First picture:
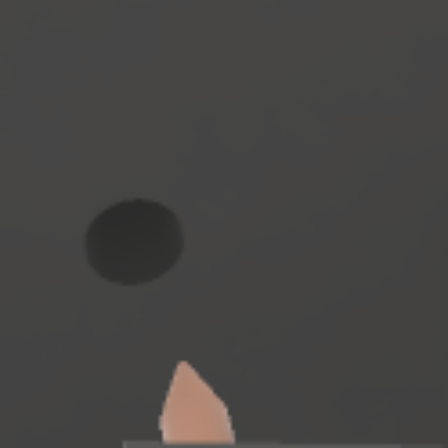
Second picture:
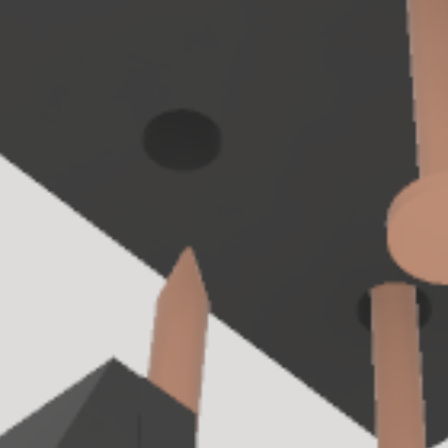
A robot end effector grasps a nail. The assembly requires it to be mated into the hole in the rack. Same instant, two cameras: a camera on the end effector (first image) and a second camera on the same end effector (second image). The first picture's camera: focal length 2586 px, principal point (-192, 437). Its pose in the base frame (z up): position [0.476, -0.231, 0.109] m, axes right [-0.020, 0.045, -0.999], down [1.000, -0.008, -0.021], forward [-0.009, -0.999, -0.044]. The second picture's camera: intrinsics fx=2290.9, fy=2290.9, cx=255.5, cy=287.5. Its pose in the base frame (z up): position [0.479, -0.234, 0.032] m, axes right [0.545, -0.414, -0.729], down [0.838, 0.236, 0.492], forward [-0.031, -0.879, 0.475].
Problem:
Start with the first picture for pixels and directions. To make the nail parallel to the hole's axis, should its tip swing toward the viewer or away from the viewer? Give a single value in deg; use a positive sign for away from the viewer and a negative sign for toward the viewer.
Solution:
-3
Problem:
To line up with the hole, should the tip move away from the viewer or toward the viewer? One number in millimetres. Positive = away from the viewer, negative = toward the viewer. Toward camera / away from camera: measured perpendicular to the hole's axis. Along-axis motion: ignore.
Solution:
-0.2
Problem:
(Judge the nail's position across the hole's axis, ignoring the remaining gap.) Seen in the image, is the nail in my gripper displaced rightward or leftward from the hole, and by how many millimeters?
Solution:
Rightward, 0.8 mm
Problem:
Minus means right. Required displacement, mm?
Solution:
0.8 mm
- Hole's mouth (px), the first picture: (134, 242)
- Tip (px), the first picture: (182, 365)
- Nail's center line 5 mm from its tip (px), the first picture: (197, 434)
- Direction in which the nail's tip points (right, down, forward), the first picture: [0.00, -0.56, 0.83]
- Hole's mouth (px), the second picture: (182, 140)
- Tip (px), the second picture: (188, 250)
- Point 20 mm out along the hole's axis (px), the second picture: (171, 408)
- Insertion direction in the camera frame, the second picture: [0.00, -0.69, 0.72]
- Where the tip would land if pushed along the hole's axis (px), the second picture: (193, 132)
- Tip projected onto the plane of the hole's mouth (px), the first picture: (152, 242)
